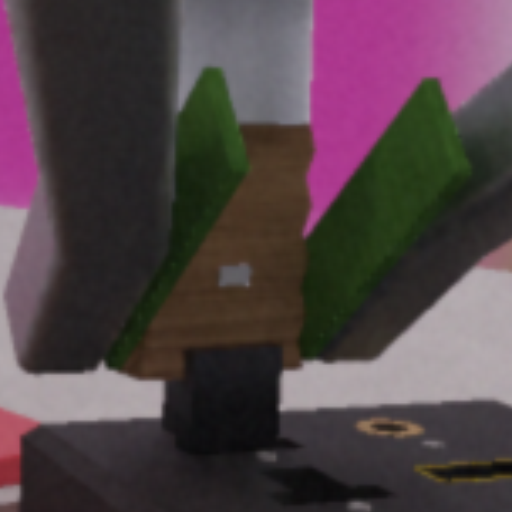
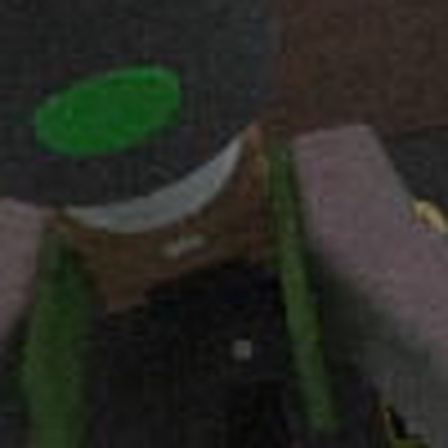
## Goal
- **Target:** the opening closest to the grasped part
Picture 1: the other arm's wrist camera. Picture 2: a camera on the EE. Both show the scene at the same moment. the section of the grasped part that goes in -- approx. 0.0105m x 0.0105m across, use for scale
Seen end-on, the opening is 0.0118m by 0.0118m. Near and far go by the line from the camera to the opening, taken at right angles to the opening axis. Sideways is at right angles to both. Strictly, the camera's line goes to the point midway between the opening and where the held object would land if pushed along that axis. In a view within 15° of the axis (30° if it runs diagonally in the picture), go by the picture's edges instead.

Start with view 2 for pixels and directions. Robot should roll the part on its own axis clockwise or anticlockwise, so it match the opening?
clockwise
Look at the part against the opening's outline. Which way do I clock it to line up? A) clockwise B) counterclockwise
A
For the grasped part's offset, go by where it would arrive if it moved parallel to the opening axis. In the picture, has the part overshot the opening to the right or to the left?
It has overshot to the left.
